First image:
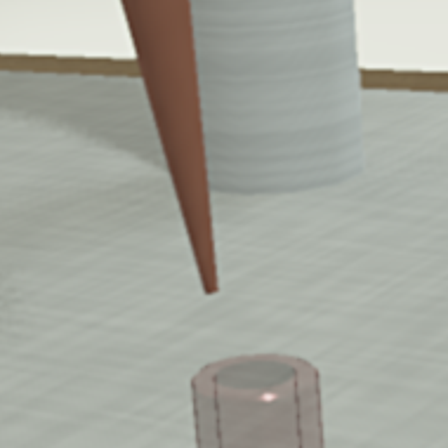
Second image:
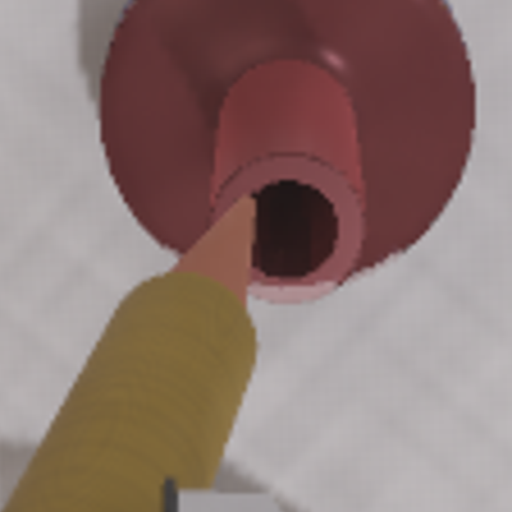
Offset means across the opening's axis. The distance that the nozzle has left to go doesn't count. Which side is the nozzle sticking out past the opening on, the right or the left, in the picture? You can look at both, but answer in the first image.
left

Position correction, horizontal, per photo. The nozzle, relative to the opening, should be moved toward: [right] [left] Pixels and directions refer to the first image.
Right

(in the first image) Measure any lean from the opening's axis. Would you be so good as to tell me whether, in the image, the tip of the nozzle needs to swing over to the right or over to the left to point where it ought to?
It needs to swing 6° over to the left.

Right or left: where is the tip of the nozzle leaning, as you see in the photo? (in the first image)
right

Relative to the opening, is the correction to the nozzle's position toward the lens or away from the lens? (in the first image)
Toward the lens

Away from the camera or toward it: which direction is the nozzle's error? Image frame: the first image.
Away from the camera.
